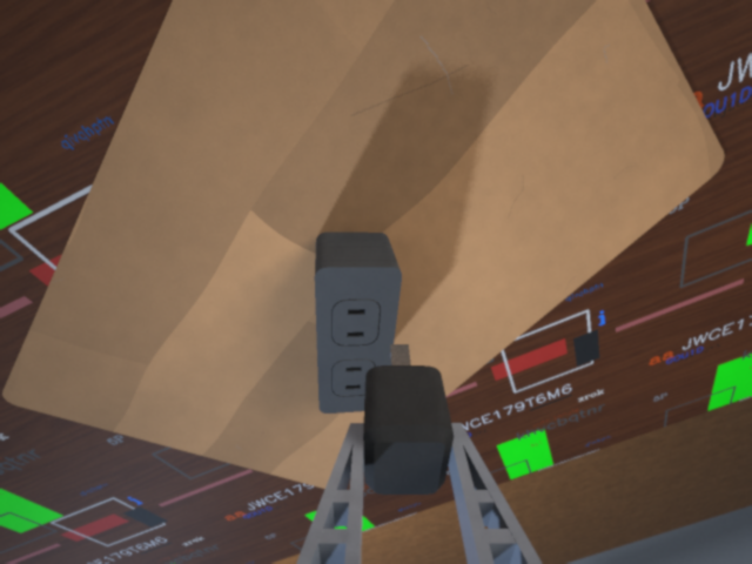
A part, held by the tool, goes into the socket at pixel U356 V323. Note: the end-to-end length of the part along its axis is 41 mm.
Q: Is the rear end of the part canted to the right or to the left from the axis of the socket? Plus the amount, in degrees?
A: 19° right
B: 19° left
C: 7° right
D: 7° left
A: D
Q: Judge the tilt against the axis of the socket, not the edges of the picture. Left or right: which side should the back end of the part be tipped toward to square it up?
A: Right
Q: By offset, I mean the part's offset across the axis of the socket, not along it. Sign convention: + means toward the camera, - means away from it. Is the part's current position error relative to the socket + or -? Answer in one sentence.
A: The error is +.
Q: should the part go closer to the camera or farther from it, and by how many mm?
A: farther from the camera, 5.1 mm
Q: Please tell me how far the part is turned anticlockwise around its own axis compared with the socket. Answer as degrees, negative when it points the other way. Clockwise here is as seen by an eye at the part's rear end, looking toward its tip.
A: 4
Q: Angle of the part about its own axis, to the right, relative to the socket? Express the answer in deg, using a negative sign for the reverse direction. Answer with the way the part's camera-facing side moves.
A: -4
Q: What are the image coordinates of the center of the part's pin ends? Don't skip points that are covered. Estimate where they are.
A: (398, 358)
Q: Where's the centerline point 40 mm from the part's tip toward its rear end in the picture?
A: (407, 467)
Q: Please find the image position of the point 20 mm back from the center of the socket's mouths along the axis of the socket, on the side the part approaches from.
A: (360, 356)
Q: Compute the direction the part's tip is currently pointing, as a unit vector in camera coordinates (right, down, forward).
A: [0.00, -0.53, 0.85]
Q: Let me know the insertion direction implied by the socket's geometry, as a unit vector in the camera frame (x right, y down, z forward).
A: [-0.13, -0.54, 0.83]
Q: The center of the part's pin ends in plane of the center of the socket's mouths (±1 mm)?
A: No
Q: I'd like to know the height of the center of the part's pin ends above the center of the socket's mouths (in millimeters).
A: 29.8 mm
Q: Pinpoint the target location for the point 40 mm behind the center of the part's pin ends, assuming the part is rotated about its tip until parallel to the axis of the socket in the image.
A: (426, 466)
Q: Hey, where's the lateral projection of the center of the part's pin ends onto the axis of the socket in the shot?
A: (362, 375)
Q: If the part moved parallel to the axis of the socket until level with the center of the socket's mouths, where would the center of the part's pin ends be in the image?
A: (386, 308)
